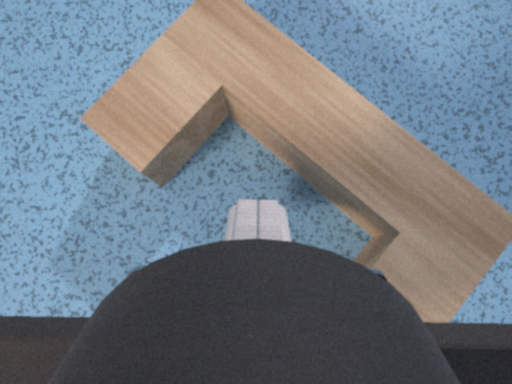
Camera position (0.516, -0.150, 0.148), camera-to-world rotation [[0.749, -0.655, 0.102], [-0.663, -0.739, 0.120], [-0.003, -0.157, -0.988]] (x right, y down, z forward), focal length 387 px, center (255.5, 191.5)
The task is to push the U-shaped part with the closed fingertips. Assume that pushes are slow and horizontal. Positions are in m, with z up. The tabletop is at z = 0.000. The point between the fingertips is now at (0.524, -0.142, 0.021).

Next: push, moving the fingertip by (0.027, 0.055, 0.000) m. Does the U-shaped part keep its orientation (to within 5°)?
No.

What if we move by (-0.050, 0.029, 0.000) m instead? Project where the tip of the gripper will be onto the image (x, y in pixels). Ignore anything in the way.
(83, 253)

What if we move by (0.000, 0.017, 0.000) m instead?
(224, 182)

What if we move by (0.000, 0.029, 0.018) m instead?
(192, 141)
